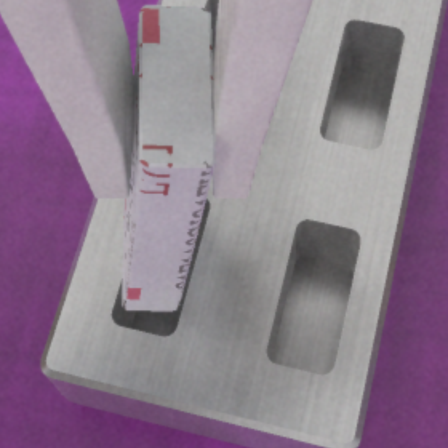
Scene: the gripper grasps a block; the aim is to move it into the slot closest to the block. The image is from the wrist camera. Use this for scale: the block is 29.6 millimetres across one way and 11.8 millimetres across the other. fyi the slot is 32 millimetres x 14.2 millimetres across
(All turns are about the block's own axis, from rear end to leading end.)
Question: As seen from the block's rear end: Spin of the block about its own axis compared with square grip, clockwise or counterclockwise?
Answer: Counterclockwise
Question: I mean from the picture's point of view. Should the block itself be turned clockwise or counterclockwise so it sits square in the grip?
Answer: Clockwise
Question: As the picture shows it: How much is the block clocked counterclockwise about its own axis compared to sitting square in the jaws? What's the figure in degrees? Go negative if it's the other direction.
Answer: 2
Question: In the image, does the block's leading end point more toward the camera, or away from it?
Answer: Away
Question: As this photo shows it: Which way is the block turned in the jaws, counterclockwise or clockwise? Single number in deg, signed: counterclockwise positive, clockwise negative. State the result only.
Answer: 2
